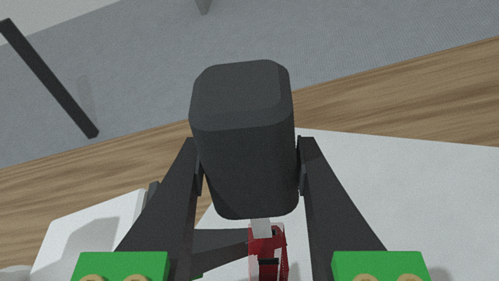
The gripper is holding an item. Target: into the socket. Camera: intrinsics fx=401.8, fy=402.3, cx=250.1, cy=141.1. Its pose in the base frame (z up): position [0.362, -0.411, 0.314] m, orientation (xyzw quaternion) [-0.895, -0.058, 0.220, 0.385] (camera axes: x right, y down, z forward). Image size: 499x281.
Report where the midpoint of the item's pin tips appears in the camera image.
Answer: (262,221)

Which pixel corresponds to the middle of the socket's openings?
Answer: (267,246)

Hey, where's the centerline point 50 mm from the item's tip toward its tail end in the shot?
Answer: (243,112)

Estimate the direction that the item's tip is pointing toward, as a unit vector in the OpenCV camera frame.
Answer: [0.12, 0.73, 0.67]

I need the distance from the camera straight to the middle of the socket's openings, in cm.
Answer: 15.6 cm

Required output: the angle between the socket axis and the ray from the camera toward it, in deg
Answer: 34°

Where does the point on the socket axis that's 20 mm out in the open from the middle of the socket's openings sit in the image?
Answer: (269,212)

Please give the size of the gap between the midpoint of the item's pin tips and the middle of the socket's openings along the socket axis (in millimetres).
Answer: 12.9 mm

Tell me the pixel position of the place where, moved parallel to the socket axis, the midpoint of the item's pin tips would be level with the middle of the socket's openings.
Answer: (262,242)

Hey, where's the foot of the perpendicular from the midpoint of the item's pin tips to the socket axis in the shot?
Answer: (268,225)

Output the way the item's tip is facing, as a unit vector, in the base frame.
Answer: [-0.23, -0.03, -0.97]

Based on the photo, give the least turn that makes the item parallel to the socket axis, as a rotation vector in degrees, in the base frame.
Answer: [-3, 6, 1]

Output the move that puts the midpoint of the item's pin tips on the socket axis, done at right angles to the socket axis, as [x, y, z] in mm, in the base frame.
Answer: [2.3, -0.9, -0.7]

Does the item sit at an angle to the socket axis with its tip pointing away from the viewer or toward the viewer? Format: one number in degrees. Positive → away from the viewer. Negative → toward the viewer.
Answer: 2

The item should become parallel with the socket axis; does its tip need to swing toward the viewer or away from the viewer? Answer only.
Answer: toward

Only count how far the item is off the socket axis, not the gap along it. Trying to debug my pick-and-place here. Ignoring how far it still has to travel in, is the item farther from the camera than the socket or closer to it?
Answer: Farther

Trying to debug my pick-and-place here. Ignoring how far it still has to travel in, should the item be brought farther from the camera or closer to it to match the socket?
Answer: Closer

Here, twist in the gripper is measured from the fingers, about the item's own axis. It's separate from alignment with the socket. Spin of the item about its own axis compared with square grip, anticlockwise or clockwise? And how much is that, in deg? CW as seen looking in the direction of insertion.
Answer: 0°

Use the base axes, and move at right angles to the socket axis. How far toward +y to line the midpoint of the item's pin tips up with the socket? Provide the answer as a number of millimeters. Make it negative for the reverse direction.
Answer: -0.9

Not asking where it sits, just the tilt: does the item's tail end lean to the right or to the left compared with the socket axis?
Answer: left

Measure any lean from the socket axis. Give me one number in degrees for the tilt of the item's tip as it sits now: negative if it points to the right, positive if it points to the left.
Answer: -7°

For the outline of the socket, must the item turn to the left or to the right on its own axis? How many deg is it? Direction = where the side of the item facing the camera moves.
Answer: right, 2°

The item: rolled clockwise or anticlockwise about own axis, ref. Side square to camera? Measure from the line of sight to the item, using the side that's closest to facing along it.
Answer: clockwise

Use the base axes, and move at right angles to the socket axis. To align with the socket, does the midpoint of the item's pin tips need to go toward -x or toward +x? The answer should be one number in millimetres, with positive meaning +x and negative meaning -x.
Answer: 2.3
